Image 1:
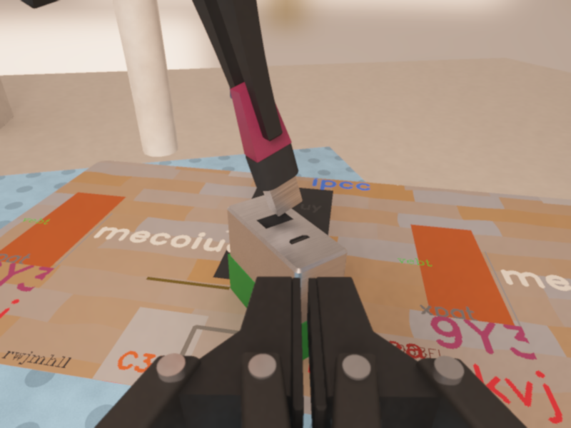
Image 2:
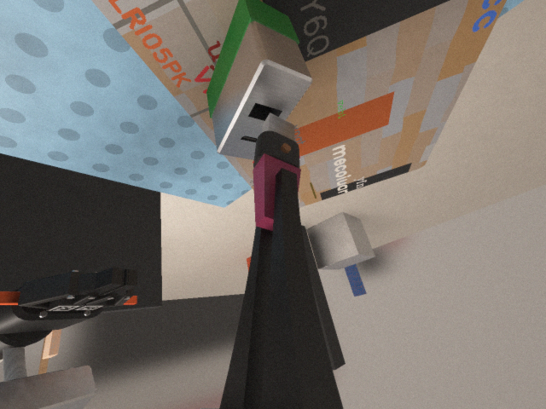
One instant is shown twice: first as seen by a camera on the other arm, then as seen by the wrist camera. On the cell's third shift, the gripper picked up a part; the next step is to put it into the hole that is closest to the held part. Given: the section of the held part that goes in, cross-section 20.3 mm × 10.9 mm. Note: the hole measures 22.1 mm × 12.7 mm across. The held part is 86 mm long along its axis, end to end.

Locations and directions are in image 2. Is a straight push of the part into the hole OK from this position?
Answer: No. Tilt the part's back end 12° right and 13° away from the camera, pivoting on its tip. Shift the part 7.2 mm left and 5.8 mm toward the camera. Then slide it straight in.
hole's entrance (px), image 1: (275, 219)
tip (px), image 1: (286, 205)
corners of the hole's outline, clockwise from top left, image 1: (256, 220), (283, 211), (293, 219), (266, 228)
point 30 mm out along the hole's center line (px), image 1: (275, 179)
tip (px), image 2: (278, 124)
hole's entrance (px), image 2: (265, 113)
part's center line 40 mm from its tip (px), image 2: (277, 163)
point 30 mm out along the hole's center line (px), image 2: (274, 145)
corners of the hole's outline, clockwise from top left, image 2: (255, 102), (282, 110), (274, 123), (247, 116)
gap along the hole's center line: 7.9 mm
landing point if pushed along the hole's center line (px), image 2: (276, 116)
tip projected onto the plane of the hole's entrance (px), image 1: (285, 215)
